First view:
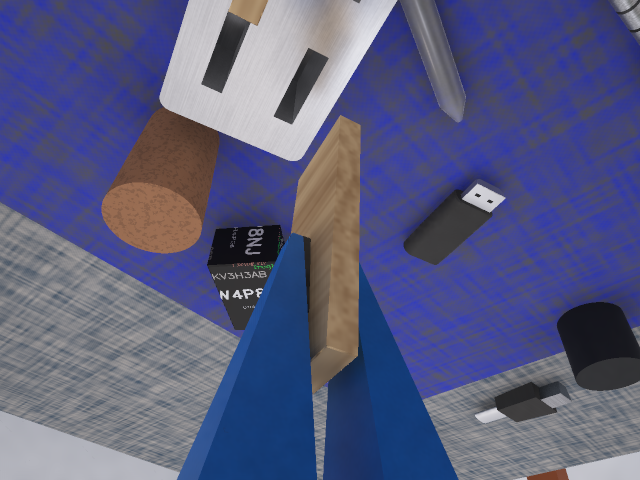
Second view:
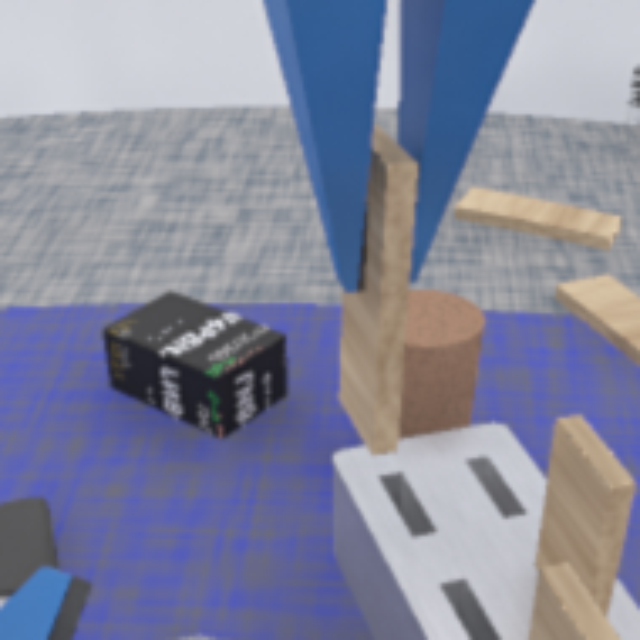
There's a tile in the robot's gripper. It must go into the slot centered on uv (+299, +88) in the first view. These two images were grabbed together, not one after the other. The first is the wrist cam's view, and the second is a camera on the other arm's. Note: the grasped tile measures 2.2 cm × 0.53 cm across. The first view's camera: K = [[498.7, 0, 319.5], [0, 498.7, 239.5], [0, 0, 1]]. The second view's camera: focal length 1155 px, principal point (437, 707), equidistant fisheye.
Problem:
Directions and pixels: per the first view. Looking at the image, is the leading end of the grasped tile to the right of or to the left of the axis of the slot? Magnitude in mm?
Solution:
8.3 mm right
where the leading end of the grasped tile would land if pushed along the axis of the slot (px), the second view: (366, 510)

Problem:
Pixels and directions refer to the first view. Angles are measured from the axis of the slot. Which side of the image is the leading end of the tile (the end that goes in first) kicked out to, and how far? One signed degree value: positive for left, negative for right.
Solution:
-1.9°

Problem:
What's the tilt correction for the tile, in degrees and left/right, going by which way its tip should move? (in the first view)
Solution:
1.9° left
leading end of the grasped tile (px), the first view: (327, 153)
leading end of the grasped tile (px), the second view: (367, 425)
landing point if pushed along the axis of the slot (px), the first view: (329, 104)
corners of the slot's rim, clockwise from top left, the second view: (377, 476), (402, 471), (438, 532), (412, 537)
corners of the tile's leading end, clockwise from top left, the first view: (340, 114), (360, 124), (317, 187), (298, 179)
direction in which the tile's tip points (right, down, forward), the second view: [-0.08, 0.68, 0.73]
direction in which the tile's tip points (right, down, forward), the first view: [0.06, -0.72, 0.69]
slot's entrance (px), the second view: (406, 503)

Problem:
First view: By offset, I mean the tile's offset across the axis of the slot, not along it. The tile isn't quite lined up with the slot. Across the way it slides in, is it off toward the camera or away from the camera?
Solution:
away

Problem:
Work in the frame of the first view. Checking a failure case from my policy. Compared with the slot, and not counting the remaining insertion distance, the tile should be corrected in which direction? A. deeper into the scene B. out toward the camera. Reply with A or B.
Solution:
B
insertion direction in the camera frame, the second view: [-0.05, 0.66, 0.75]
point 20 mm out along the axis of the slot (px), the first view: (294, 131)
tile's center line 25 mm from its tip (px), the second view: (372, 317)
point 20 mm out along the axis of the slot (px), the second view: (410, 428)

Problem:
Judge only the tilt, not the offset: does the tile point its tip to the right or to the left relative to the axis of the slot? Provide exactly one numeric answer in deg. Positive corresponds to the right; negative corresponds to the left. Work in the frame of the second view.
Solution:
-1.4

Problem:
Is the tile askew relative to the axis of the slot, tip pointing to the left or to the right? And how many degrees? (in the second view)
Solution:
1.4 degrees left
